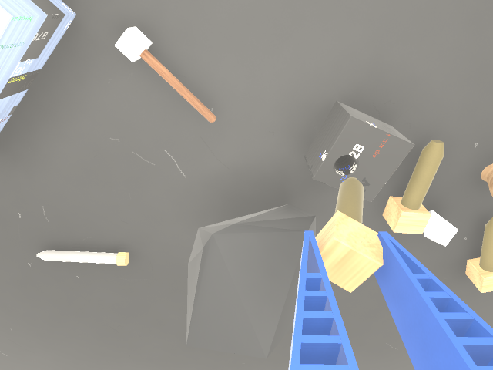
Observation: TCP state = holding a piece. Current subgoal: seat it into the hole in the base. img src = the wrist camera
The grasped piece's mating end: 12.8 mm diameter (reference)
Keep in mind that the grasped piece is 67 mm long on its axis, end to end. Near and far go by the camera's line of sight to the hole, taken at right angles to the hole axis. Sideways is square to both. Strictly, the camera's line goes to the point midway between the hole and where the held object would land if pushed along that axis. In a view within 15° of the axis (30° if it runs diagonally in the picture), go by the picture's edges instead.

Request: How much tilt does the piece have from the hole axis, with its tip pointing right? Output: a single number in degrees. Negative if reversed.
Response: +17
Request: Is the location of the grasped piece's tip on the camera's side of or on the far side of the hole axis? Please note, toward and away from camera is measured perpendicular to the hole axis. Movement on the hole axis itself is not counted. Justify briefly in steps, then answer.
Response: Tip at (352, 182), hole at (346, 165)
Gap along the axis ≈ 10.3 mm
Pushed straight in, it lands at (347, 173)
Its miss has a component of 7.3 px away from the camera
Scale that way ≈ 1.44 px/mm
Offset = 7.3 / 1.44 = 5.1 mm
Final answer: Far side
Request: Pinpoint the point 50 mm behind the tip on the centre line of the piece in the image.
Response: (345, 239)
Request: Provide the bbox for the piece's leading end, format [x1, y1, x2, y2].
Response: [346, 177, 358, 187]
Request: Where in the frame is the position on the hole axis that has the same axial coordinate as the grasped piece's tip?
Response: (351, 174)
